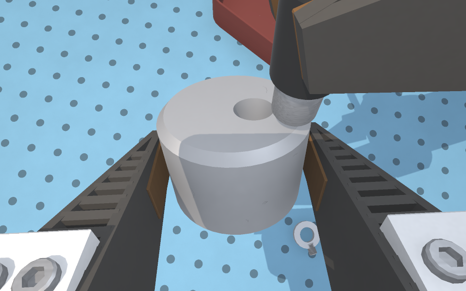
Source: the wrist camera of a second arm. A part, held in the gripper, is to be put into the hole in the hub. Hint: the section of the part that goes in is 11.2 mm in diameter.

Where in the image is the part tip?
(293, 108)
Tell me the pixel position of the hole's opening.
(253, 108)
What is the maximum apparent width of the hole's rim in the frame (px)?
41 px
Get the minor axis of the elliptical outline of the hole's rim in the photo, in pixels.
22 px
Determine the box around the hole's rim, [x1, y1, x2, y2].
[233, 98, 274, 120]
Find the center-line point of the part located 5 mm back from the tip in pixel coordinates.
(297, 95)
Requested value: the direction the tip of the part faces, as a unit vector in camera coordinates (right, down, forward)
[0.02, 0.49, 0.87]
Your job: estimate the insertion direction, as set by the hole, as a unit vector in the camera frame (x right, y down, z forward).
[0.04, 0.76, 0.65]
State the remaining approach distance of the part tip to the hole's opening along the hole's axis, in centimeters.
0.45 cm
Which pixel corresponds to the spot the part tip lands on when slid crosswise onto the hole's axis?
(253, 94)
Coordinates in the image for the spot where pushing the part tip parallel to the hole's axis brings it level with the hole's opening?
(291, 123)
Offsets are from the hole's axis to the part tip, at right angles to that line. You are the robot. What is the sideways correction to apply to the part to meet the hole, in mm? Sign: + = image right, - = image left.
-10.4 mm
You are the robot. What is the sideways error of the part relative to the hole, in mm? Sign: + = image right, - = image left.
+10.4 mm
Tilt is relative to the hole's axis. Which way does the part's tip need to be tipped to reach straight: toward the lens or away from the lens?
Toward the lens, by 20°.
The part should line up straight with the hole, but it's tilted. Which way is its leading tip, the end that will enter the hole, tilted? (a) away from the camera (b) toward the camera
a
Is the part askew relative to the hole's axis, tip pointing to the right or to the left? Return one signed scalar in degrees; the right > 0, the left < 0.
-4
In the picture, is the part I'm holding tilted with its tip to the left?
Yes
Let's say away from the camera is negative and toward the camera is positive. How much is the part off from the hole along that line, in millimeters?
+6.3 mm
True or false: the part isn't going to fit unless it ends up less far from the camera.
False
